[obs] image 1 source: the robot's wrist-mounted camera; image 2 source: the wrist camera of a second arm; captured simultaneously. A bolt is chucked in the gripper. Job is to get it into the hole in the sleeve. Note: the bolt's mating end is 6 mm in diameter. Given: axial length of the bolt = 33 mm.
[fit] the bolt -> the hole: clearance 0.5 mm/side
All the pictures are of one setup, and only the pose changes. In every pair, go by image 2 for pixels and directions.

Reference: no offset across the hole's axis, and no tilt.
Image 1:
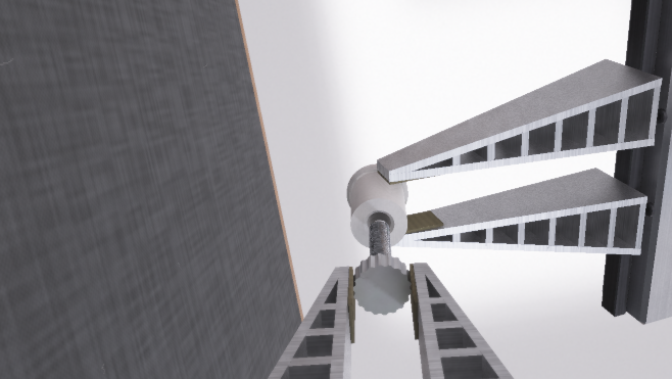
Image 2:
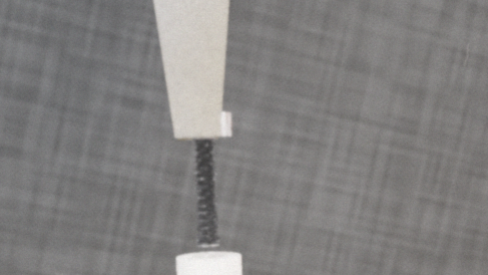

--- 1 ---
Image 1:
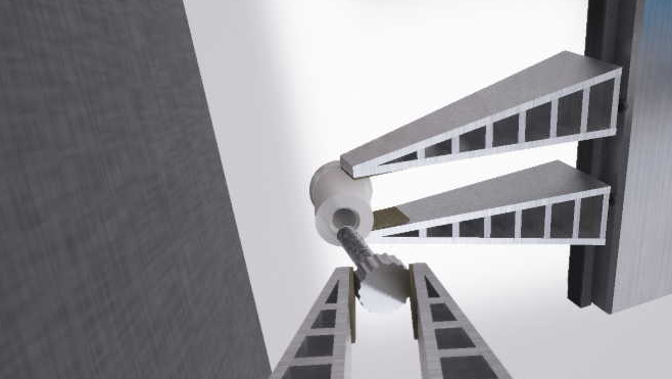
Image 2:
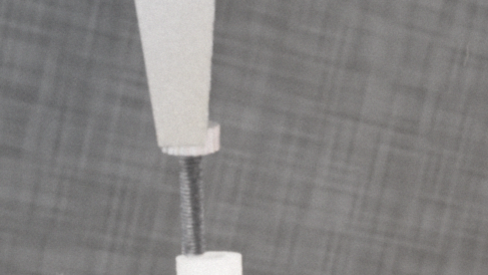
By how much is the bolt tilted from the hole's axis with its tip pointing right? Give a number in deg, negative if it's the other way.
-0.7

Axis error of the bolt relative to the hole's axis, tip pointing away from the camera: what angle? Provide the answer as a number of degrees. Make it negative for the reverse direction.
+14.3

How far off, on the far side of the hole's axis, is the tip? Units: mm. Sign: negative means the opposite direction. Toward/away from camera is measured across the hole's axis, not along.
-0.2
